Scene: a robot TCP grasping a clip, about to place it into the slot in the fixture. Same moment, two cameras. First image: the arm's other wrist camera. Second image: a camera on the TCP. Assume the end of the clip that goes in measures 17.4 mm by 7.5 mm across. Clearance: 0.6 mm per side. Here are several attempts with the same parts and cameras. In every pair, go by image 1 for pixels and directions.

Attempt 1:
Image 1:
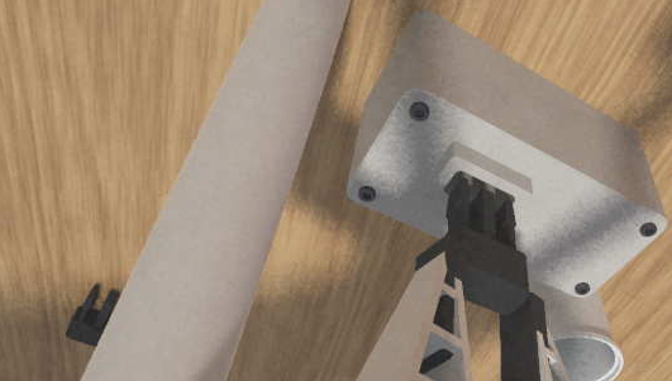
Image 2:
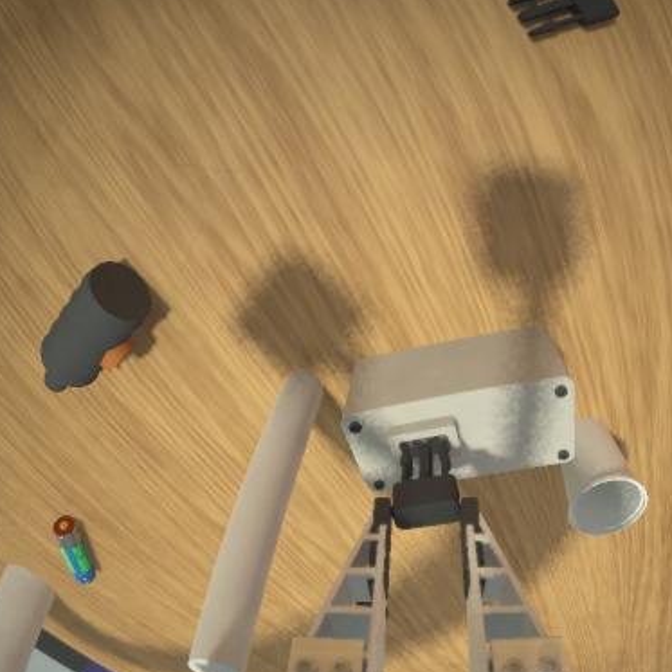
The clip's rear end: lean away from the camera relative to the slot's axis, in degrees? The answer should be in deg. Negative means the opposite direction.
0
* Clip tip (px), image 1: (480, 198)
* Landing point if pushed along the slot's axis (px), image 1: (480, 195)
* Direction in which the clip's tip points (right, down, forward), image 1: [-0.01, -0.72, 0.69]

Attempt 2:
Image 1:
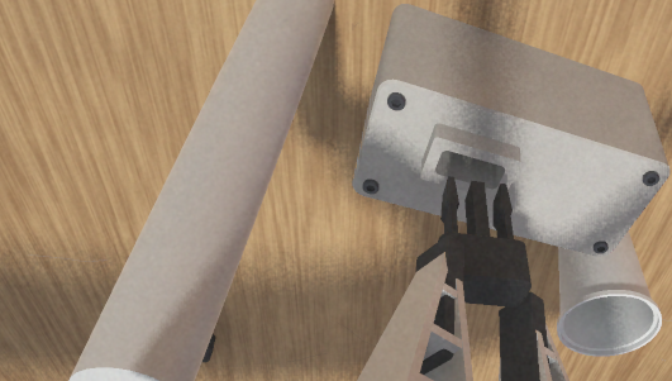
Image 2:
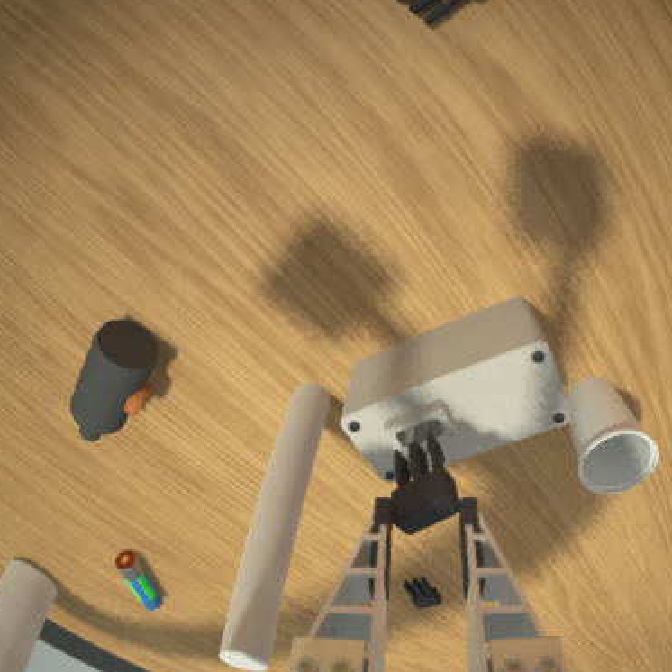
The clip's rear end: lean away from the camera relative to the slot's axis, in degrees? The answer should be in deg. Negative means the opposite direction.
4
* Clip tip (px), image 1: (474, 190)
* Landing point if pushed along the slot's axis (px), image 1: (474, 162)
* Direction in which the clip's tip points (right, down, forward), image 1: [-0.07, -0.79, 0.61]
